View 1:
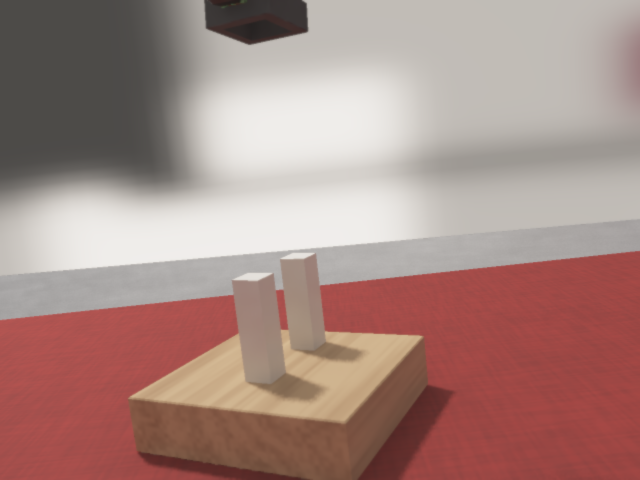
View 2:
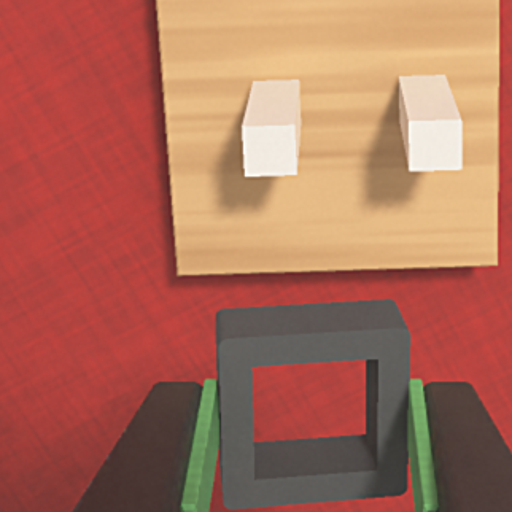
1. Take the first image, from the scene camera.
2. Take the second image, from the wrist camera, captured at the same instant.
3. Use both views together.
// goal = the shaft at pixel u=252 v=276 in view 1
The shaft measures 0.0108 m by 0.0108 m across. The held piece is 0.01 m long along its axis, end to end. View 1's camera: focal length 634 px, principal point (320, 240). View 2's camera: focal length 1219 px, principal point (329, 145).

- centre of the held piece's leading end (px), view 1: (258, 30)
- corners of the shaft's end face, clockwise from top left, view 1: (231, 280), (248, 272), (273, 272), (257, 280)
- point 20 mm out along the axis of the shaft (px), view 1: (245, 220)
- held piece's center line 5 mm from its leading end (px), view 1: (257, 15)
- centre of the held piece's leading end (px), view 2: (307, 385)
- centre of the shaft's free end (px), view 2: (269, 150)
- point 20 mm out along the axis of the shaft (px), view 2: (264, 182)
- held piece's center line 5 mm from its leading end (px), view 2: (311, 402)
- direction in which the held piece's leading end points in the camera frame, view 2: [-0.14, -0.28, 0.95]
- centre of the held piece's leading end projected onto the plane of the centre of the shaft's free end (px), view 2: (314, 190)
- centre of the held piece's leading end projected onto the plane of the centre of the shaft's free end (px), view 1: (287, 270)
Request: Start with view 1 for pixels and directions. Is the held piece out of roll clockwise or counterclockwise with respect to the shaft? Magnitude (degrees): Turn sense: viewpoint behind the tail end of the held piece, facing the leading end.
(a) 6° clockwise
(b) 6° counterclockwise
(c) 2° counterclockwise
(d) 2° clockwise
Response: d
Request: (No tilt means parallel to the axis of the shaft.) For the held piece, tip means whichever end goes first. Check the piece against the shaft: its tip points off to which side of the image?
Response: Left
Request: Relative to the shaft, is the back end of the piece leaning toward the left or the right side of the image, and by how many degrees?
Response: Toward the right side, 4 degrees
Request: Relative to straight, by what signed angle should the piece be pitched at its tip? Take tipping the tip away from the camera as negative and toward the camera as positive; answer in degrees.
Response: -7°
